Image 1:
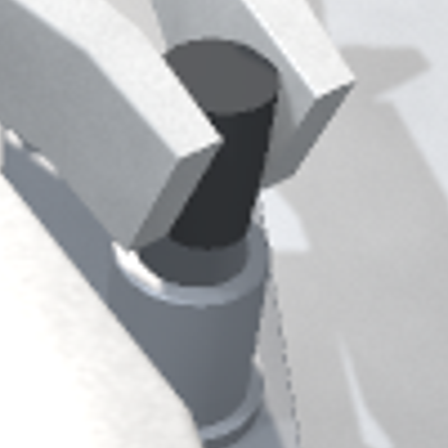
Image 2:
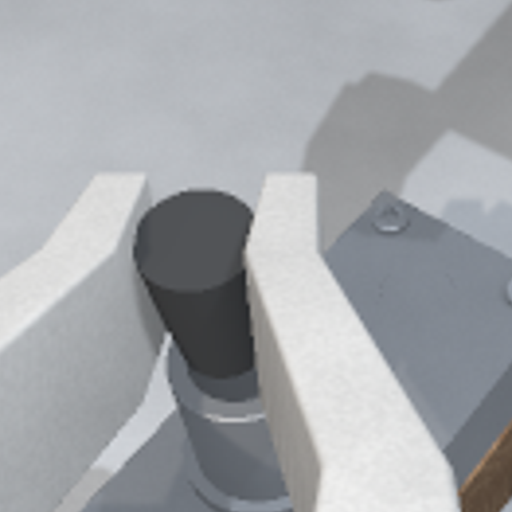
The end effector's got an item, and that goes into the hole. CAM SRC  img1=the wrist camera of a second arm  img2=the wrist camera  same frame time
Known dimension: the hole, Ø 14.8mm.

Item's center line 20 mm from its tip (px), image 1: (215, 92)
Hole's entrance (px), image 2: (241, 354)
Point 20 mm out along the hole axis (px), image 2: (218, 266)
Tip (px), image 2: (226, 339)
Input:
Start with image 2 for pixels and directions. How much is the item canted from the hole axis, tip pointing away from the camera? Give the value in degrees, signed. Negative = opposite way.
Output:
2
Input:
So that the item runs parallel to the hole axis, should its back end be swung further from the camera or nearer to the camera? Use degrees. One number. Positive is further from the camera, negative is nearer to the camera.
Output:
2
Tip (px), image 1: (202, 217)
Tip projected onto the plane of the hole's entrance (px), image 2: (230, 355)
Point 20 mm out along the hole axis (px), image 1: (208, 126)
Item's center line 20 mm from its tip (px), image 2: (199, 251)
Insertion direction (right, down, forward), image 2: [-0.01, 0.60, 0.80]
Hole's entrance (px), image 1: (191, 246)
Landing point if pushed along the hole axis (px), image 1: (199, 241)
